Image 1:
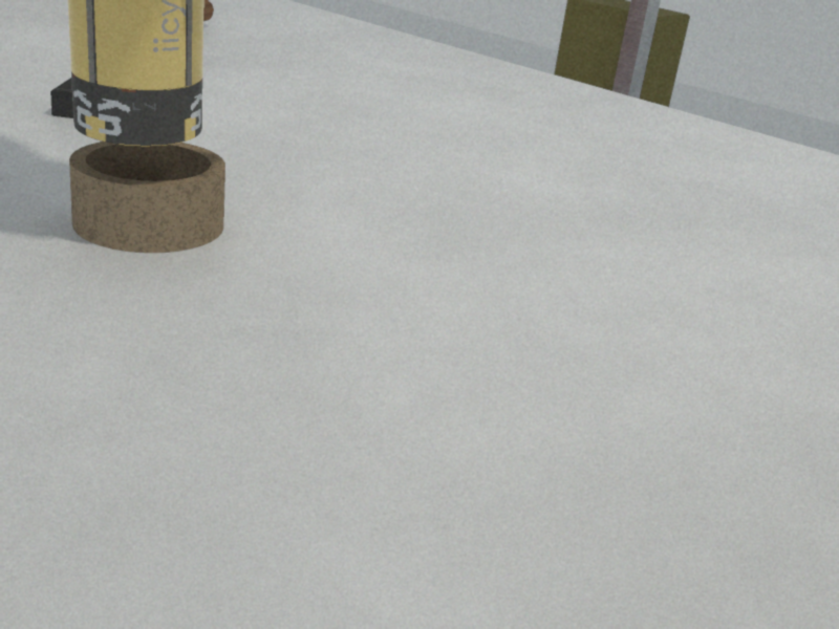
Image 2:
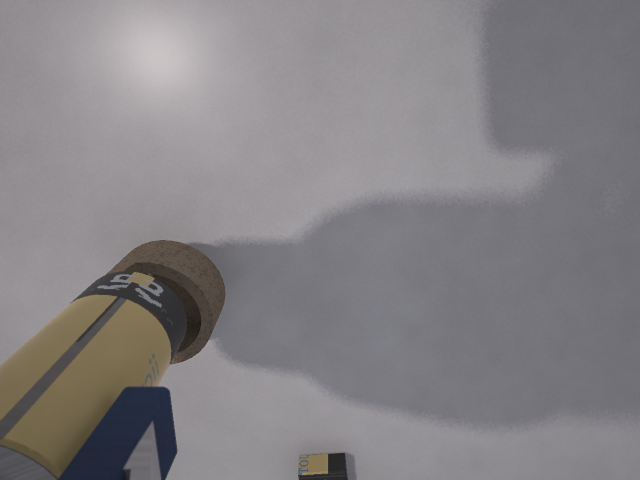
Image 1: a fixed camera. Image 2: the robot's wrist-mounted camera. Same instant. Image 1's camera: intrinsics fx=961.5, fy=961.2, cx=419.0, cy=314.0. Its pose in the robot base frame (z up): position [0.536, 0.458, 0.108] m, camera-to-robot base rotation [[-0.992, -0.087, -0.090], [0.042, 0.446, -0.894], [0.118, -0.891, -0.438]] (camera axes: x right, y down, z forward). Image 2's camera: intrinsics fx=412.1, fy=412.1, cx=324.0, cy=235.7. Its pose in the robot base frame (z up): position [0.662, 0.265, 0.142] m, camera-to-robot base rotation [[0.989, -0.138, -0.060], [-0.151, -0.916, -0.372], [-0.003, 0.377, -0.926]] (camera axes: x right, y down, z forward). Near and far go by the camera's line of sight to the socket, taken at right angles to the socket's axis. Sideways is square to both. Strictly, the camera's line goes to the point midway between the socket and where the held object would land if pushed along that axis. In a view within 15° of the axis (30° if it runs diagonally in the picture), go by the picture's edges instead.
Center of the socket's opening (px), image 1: (149, 160)
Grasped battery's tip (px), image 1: (139, 127)
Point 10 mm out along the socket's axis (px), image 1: (148, 126)
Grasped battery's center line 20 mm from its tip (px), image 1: (137, 52)
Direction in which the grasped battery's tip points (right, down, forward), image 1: [-0.12, 0.88, 0.45]
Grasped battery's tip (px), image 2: (135, 317)
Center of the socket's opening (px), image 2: (152, 316)
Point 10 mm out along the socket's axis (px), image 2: (140, 333)
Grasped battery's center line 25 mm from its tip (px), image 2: (93, 369)
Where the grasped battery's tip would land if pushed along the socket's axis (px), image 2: (149, 298)
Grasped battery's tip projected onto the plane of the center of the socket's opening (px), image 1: (139, 168)
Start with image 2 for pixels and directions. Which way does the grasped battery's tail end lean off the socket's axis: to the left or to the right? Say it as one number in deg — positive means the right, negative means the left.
-0.6
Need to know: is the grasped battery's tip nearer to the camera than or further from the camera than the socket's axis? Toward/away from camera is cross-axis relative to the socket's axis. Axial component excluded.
Nearer
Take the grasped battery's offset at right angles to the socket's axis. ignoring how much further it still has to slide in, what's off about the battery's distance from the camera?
it's too close
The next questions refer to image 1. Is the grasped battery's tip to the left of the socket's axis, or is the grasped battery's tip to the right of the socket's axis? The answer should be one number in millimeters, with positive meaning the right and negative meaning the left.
-2.6
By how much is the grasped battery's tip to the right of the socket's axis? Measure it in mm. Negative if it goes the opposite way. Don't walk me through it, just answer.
-2.6
